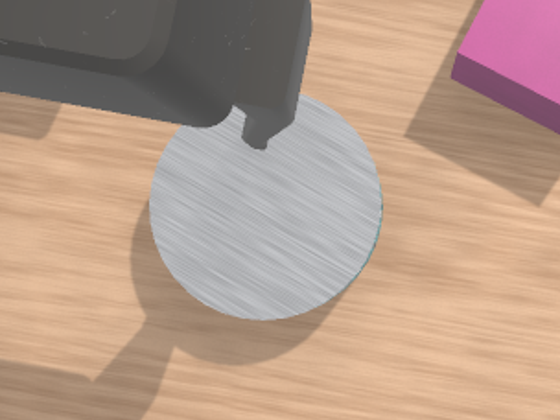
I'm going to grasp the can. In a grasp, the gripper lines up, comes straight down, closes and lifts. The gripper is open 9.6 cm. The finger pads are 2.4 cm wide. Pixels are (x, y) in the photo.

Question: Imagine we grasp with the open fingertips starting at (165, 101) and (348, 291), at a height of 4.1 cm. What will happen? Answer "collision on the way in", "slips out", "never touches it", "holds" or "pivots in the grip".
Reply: never touches it
